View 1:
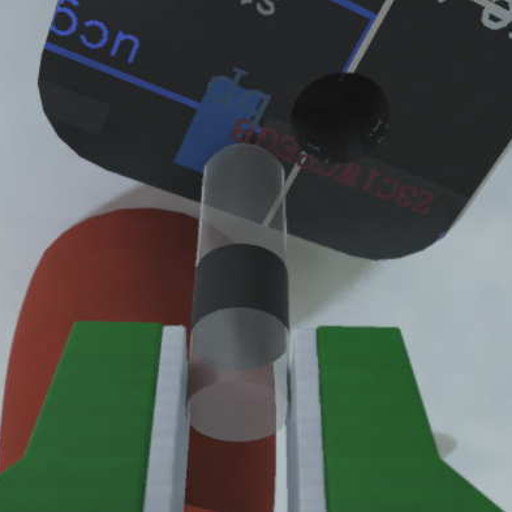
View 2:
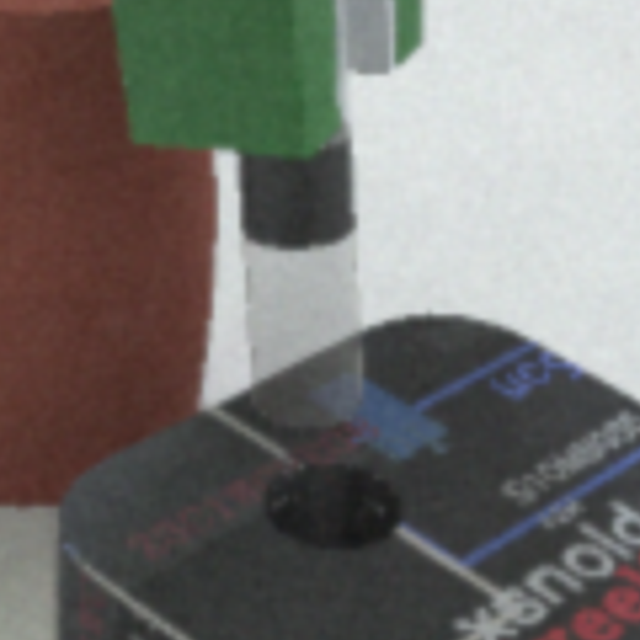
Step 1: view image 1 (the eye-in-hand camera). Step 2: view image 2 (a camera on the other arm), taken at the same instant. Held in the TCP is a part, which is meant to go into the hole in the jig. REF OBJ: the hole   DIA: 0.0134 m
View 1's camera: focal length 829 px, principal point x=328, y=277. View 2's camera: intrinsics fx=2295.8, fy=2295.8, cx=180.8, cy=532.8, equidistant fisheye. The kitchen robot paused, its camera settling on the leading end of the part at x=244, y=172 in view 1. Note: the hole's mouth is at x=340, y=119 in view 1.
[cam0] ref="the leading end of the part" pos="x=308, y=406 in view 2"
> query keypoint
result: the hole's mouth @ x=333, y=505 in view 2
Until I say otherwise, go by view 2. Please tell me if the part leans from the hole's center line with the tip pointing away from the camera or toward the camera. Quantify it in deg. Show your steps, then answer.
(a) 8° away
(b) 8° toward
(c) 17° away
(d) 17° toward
If it were straight, the part would be seen about 55° from end-on
It's seen about 63° from end-on
Its tail end leans 63 - 55 = 8° away from the camera, so its tip points toward the camera
Final answer: b

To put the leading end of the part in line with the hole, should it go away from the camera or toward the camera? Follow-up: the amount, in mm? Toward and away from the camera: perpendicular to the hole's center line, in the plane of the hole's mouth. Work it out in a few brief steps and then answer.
View 2: tip at x=308, y=406, hole at x=333, y=505
View 1: tip at x=244, y=172, hole at x=340, y=119
Let g be the gap along the axis, d the offset away from view 2's camera, and s the offset to the right in view 2
s ≈ -3.3 mm
In view 2 it looks 9.5 mm out along the axis: 0.8 g + 0.61 d + 0.01 s = 9.5
In view 1 it looks -14.6 mm across the axis (right is positive): -1.0 d + 0.09 s = -14.6
Solving: g = 1.0 mm, d = 14.3 mm
Final answer: toward, 14.3 mm

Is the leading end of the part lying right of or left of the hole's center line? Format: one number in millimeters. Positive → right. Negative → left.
-3.3

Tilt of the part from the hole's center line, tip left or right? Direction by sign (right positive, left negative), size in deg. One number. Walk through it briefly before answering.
Tip at x=308, y=406
20 mm back along its center line: x=298, y=220
If it were straight, that would be at x=324, y=233
The difference has a component of 27.8 px left
At about 10.54 px/mm, that's 27.8 / 10.54 = 2.6 mm
Its tail end leans asin(2.6 / 20) = 7° that way, so its tip points right
Final answer: 7
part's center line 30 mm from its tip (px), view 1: x=240, y=347
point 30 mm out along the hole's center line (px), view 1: x=386, y=249
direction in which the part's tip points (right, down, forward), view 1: [-0.05, -0.73, 0.68]
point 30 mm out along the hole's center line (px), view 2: x=362, y=232
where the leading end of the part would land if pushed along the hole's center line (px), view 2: x=307, y=415
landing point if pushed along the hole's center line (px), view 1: x=243, y=168
